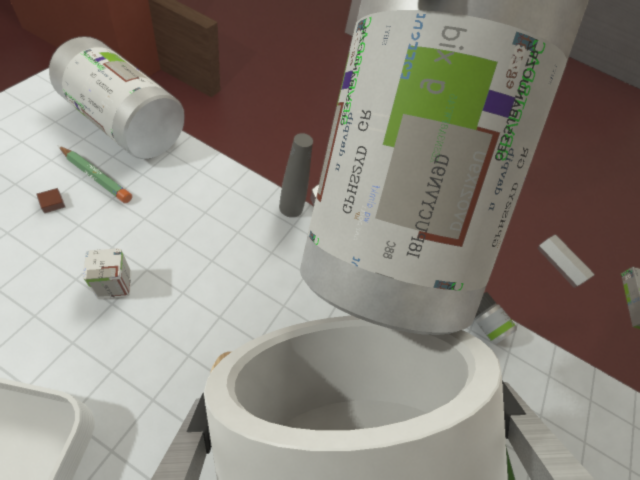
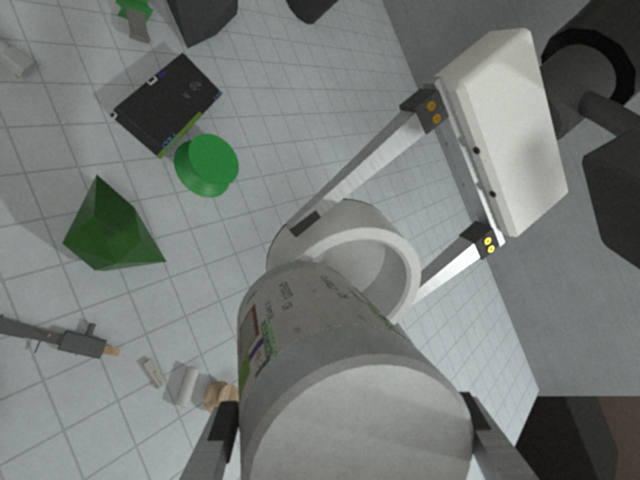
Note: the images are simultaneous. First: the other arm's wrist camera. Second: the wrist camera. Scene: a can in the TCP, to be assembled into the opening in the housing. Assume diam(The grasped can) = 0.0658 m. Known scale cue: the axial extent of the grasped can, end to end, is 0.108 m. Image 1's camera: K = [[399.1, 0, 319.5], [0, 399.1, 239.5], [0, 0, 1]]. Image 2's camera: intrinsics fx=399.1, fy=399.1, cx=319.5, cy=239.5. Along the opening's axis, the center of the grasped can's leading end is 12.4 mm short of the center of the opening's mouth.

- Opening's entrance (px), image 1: [348, 359]
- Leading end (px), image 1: [383, 291]
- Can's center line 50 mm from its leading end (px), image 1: [421, 160]
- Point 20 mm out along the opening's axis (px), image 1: [341, 296]
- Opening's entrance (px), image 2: [352, 294]
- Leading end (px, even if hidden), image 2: [300, 320]
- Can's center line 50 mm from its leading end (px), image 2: [320, 366]
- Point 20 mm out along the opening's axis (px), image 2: [364, 317]
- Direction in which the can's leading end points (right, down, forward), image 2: [-0.21, -0.18, 0.96]
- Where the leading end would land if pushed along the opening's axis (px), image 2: [295, 305]
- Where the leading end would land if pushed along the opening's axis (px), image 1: [386, 323]
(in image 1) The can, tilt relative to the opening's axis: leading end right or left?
Left
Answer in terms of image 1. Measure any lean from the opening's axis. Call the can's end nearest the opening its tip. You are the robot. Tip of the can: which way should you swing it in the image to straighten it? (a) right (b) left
a
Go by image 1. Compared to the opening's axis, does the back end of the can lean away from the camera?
No
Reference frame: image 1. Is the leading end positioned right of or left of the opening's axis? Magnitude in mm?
Right, 14.2 mm
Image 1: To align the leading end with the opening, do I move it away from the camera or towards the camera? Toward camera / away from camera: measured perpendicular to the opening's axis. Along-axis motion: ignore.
Towards
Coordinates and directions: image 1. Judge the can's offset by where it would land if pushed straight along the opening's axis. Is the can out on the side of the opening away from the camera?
Yes
